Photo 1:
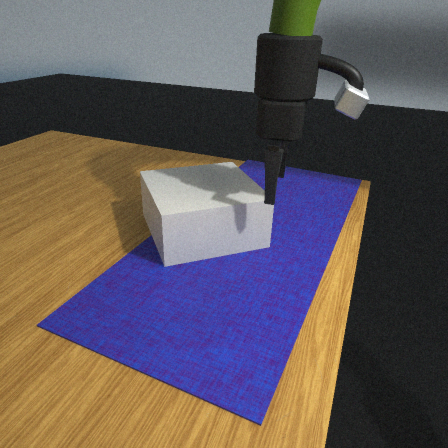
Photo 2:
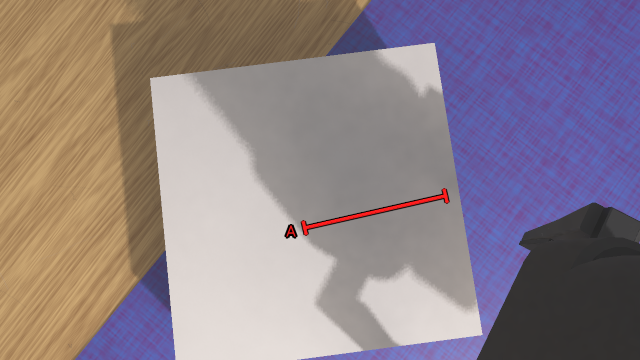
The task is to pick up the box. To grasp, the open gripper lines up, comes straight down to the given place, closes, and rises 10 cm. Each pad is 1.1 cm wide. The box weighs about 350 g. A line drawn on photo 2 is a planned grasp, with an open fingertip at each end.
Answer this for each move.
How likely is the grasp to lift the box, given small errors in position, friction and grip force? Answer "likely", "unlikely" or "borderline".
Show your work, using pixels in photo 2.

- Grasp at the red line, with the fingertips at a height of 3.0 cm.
Open fingertips: (304, 227) and (445, 195)
Way in: a finger hits the box at (301, 235).
Answer: unlikely
